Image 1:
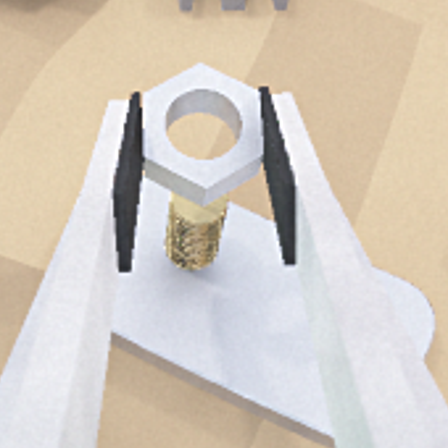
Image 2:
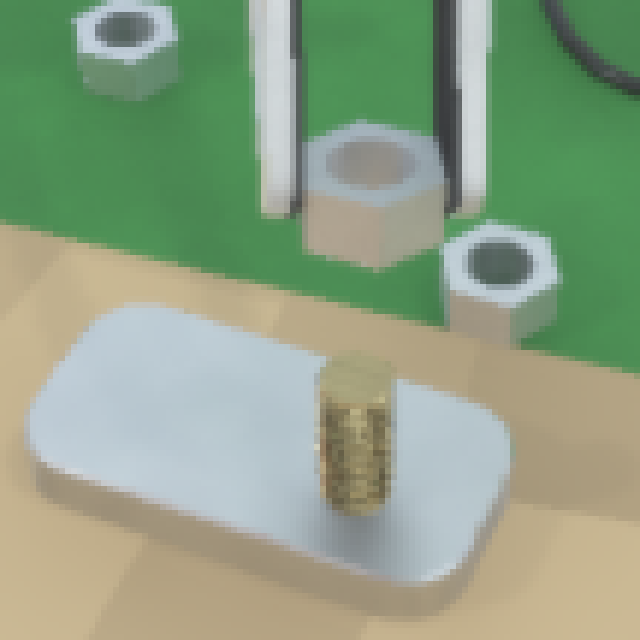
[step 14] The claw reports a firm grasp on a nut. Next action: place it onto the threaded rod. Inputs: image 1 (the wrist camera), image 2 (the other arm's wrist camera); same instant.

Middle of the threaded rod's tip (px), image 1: (199, 196)
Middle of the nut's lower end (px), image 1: (199, 146)
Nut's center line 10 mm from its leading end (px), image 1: (203, 124)
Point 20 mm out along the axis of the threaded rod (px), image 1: (207, 147)
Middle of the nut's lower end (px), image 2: (369, 225)
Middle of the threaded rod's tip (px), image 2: (356, 377)
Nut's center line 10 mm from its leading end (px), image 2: (370, 164)
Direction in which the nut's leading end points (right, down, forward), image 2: [0.00, 0.77, 0.63]
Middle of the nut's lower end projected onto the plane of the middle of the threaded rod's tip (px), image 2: (367, 359)
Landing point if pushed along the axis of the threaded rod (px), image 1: (189, 212)

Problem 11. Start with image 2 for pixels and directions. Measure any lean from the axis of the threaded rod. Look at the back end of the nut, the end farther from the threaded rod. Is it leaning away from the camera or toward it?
Away

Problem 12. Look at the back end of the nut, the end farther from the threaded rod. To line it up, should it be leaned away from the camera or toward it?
Toward it

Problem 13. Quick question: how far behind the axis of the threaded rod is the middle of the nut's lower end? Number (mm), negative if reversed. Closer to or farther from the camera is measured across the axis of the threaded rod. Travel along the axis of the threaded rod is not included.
+3.7

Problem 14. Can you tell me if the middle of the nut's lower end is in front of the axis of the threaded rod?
No

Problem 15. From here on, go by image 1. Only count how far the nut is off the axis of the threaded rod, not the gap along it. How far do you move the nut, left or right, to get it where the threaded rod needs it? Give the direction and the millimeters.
1.4 mm right

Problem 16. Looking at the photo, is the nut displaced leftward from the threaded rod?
Yes

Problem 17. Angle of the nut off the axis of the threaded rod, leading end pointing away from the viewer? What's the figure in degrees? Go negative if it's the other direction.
+8
